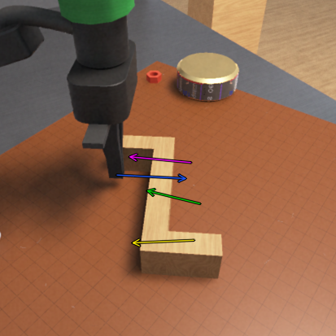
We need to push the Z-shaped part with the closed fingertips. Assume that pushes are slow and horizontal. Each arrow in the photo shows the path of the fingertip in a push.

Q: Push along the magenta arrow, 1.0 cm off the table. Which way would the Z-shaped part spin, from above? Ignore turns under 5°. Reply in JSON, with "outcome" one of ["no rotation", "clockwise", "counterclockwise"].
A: {"outcome": "counterclockwise"}
